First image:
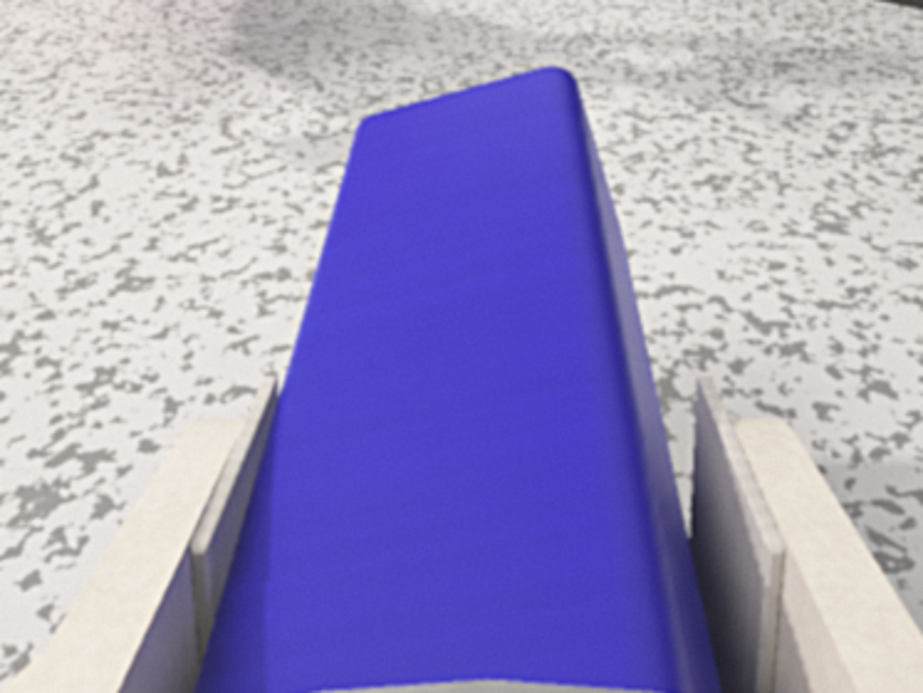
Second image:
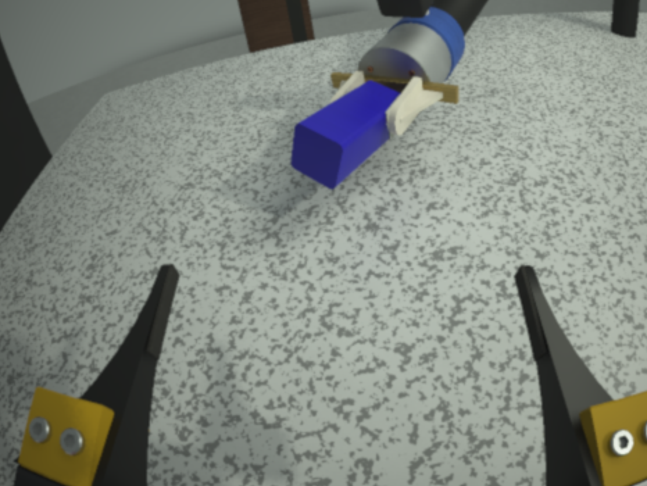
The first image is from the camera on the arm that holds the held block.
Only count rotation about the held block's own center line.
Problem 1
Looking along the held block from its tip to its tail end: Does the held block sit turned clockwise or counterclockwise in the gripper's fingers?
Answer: clockwise

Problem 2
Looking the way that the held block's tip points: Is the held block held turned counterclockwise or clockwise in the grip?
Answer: counterclockwise
